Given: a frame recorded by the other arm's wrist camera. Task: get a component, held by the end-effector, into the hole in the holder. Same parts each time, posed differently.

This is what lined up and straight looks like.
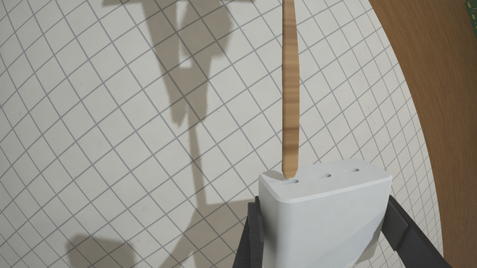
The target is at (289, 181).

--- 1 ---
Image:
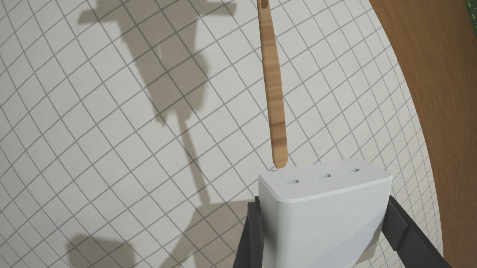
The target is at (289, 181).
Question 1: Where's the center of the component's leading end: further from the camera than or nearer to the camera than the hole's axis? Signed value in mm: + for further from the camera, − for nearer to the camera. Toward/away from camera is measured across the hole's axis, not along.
10.8

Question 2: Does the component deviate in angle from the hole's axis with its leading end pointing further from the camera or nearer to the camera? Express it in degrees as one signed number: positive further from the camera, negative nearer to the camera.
6

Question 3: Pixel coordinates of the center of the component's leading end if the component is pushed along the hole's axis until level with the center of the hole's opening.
(280, 173)

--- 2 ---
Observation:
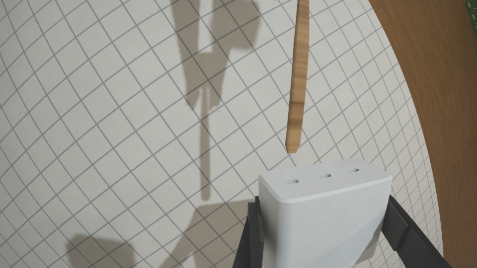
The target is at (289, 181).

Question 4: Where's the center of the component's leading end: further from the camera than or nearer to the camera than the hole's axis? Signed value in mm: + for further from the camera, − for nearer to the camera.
4.5

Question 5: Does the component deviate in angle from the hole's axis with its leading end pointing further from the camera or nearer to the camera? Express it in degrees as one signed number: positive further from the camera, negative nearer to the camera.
-2

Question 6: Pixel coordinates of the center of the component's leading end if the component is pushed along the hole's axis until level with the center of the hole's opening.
(290, 178)
